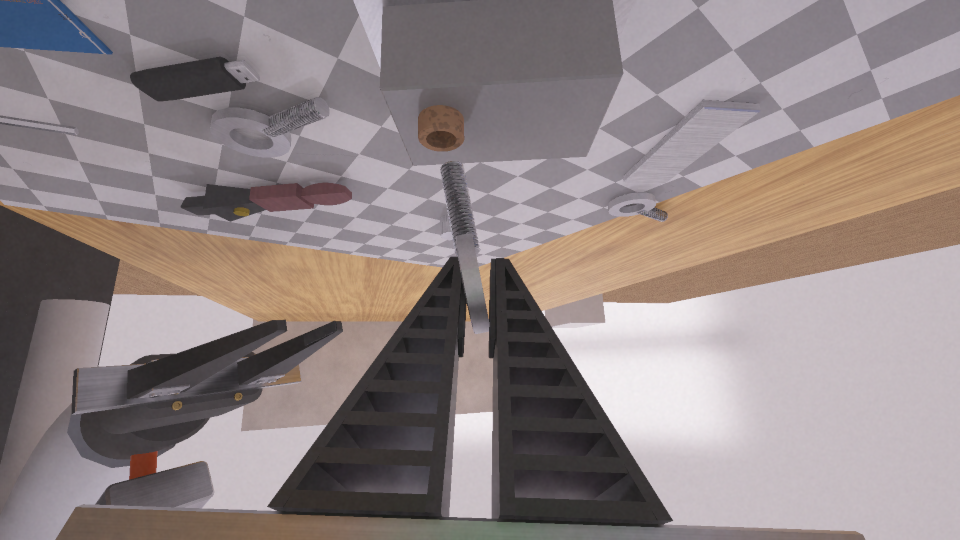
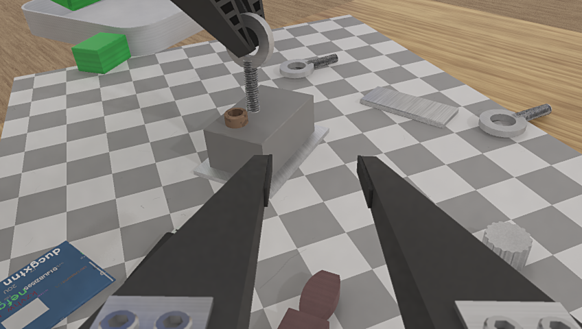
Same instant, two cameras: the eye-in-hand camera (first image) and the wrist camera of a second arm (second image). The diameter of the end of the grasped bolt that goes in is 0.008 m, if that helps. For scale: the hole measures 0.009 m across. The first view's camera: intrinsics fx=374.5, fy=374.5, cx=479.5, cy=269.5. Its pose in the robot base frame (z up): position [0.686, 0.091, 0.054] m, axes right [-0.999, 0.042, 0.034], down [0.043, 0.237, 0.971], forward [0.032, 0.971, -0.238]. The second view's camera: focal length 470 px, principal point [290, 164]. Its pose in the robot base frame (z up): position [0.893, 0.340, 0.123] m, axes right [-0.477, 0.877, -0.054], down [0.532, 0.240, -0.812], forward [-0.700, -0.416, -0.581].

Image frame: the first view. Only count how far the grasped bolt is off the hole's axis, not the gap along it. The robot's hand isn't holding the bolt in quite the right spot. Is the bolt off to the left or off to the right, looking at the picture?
It's off to the right.
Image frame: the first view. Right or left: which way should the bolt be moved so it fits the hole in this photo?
left
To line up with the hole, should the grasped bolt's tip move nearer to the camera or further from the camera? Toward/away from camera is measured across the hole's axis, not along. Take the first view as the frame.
Nearer
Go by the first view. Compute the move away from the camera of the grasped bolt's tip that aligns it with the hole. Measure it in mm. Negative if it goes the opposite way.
-11
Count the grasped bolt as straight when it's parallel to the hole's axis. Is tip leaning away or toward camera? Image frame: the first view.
away
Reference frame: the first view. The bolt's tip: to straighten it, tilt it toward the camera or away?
Toward, by 4.0°.
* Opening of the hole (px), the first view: [441, 139]
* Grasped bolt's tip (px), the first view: [451, 167]
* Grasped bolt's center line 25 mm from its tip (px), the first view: [464, 237]
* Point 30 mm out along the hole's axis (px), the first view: [442, 235]
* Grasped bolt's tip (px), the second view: [253, 111]
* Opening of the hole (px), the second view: [235, 112]
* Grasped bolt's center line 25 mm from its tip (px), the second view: [250, 68]
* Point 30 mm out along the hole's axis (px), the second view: [228, 65]
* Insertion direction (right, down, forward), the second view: [0.05, 0.81, 0.58]
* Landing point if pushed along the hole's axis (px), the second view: [253, 115]
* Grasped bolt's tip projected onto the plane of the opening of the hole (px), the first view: [451, 159]
